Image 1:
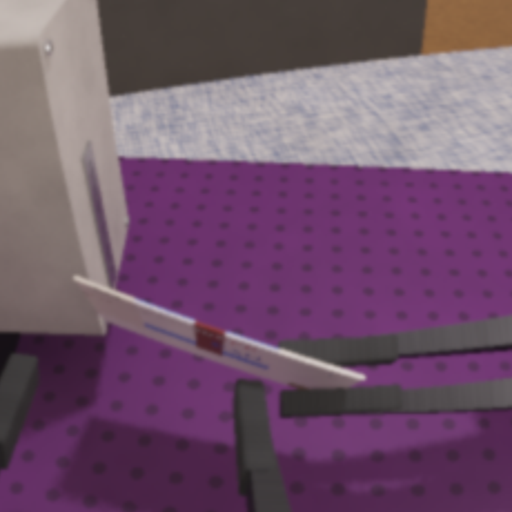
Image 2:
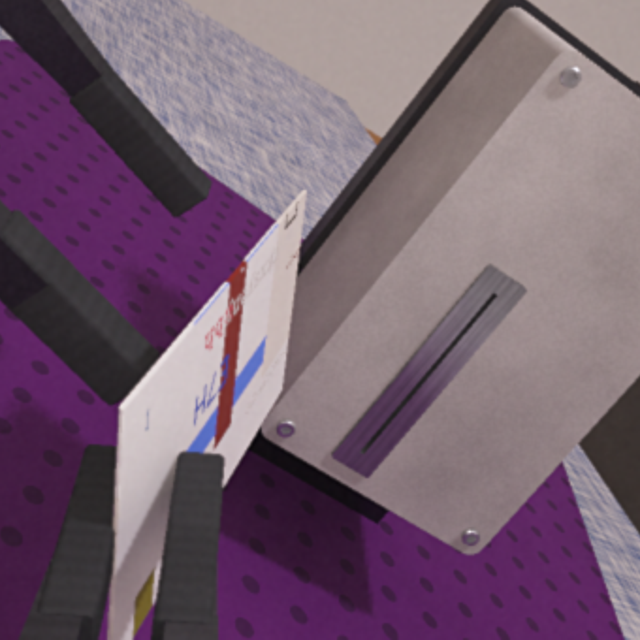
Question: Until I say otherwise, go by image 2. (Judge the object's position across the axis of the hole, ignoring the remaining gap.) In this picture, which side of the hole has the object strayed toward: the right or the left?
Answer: It has strayed toward the left.
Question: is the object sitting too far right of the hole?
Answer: no
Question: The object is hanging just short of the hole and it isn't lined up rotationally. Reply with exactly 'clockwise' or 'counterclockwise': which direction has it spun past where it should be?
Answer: counterclockwise
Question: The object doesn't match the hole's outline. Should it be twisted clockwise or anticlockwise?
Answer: clockwise
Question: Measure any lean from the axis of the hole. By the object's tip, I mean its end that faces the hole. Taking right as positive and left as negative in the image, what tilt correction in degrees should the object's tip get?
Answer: -20°
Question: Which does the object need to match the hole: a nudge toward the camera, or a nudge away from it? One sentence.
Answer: It needs a nudge away from the camera.
